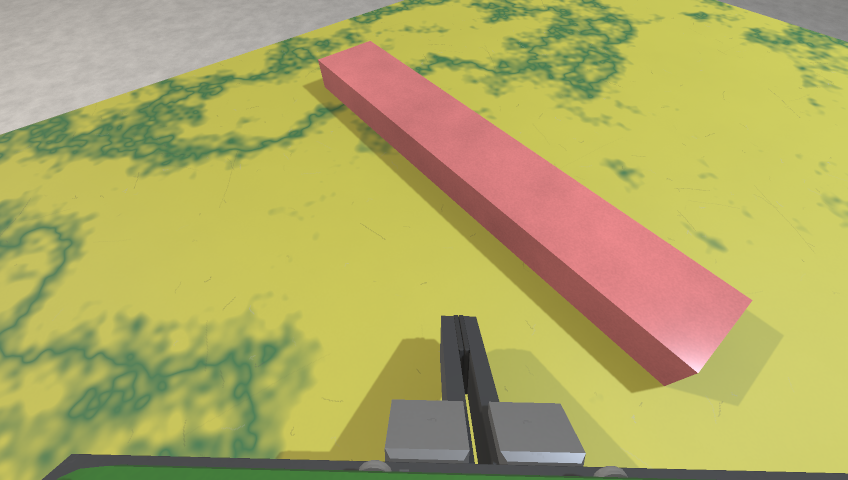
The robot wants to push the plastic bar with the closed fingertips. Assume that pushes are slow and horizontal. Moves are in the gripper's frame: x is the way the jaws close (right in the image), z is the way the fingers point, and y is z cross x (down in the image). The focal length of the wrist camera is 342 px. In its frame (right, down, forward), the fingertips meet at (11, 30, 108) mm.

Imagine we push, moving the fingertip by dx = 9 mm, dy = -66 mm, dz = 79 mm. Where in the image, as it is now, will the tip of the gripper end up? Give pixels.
(468, 129)

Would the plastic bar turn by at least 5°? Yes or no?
No
